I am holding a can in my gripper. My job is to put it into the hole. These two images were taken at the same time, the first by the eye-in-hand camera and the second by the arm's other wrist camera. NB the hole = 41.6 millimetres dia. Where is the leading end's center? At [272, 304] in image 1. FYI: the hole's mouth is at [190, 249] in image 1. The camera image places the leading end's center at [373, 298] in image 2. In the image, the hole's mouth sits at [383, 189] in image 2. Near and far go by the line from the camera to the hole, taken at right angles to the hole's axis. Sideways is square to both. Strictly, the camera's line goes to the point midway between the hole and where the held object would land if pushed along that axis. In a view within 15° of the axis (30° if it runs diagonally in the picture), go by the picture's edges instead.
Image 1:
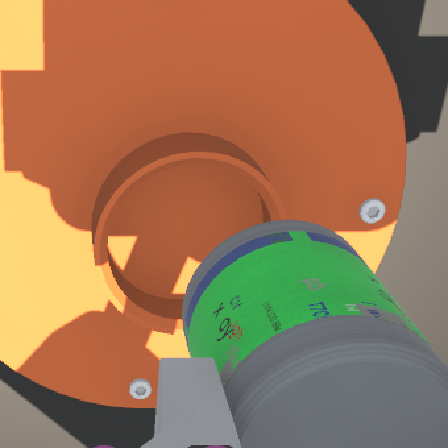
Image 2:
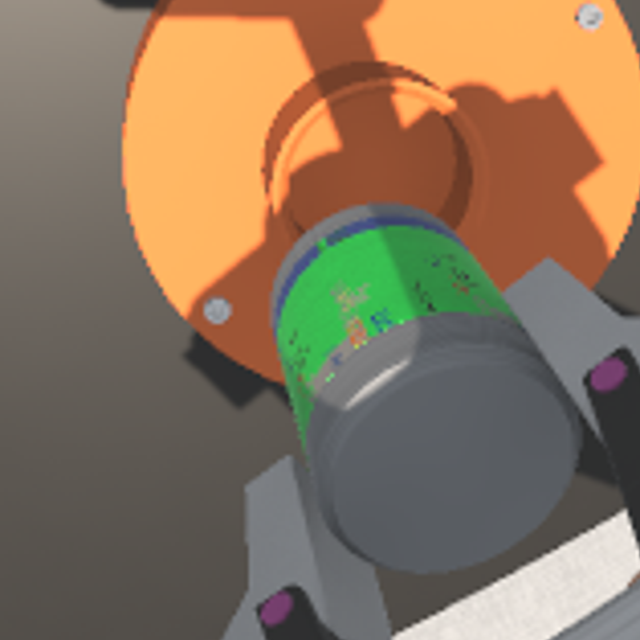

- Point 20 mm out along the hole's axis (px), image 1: [202, 282]
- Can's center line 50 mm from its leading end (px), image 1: [339, 439]
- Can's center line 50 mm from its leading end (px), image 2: [446, 455]
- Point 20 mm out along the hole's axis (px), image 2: [407, 225]
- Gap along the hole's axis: 33.1 mm
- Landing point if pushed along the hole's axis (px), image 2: [339, 230]
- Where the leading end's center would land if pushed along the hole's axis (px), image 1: [243, 245]
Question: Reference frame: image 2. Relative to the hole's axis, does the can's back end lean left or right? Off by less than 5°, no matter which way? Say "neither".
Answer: neither
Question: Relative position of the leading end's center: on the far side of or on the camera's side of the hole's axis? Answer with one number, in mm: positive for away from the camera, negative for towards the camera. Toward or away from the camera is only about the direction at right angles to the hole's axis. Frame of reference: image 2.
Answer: 2.9
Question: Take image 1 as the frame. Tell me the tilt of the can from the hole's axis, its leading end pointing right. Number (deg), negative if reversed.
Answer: 0.0
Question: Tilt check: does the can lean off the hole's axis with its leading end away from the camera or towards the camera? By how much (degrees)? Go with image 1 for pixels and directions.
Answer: 0.0°
